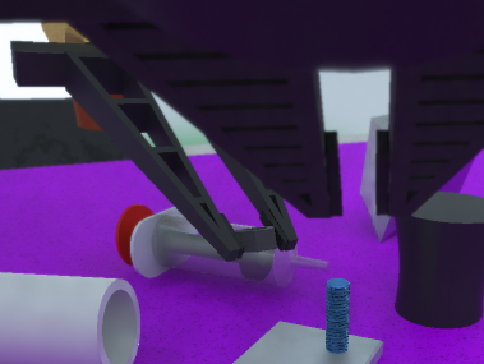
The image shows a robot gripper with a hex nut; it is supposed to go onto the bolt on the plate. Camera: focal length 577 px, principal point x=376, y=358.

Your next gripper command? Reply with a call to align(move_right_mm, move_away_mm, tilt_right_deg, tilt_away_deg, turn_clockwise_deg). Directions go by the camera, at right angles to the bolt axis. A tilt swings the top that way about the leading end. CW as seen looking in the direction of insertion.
align(26.1, -16.7, 6, -12, 0)
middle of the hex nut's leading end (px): x=257, y=249
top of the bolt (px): x=338, y=282
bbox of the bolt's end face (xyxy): [326, 278, 349, 287]
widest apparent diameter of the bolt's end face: 24 px
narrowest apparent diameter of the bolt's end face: 9 px
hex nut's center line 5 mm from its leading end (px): x=255, y=234
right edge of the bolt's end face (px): x=349, y=282
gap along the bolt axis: 5 mm
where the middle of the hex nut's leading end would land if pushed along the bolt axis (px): x=258, y=264
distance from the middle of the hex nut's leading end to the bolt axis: 31 mm
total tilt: 13 degrees
